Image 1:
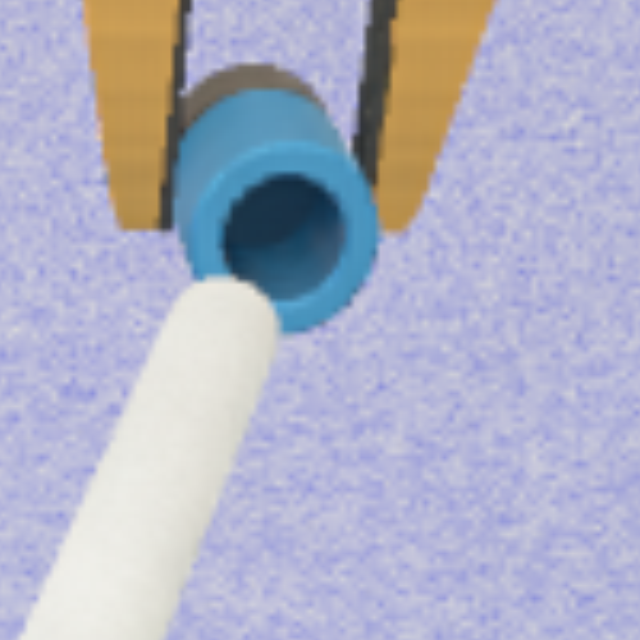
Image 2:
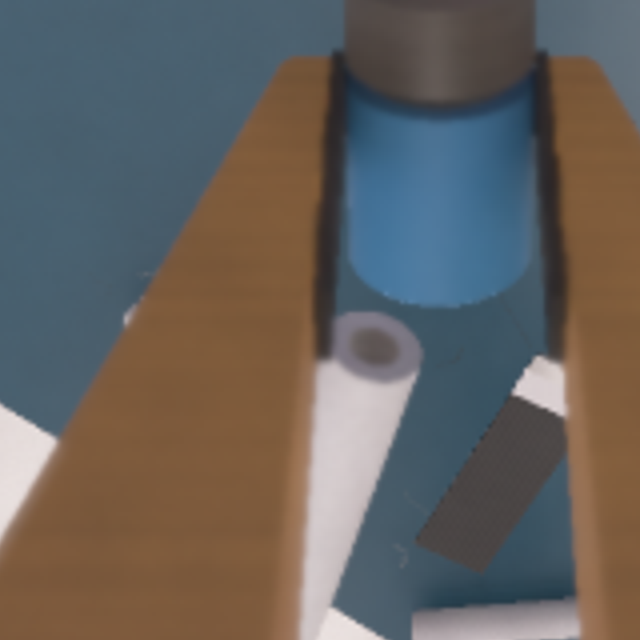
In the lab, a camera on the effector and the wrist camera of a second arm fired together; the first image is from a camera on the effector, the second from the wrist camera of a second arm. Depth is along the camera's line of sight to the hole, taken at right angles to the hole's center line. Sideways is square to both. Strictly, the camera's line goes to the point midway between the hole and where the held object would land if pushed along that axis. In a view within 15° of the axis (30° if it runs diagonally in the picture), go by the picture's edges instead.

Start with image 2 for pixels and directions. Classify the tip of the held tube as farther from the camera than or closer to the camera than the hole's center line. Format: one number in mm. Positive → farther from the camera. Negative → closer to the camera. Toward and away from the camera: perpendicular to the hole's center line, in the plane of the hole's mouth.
3.2
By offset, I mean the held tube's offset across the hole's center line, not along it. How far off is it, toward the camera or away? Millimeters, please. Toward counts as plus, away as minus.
-3.2 mm
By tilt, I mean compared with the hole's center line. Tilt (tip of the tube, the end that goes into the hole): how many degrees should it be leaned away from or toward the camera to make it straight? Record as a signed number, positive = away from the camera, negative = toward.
8°
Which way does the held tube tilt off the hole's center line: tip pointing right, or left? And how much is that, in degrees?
right, 15 deg
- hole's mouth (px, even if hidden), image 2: (439, 257)
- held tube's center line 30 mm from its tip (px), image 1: (130, 550)
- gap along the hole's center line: 10.0 mm
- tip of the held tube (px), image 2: (374, 346)
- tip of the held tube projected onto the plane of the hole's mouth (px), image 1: (206, 289)
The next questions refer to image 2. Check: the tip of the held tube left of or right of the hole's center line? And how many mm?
left, 4.8 mm
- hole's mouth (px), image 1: (284, 241)
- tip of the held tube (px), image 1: (222, 333)
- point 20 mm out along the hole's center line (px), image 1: (324, 331)
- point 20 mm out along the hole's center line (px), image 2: (439, 478)
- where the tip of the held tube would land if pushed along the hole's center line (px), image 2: (371, 233)
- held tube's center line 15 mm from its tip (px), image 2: (327, 479)
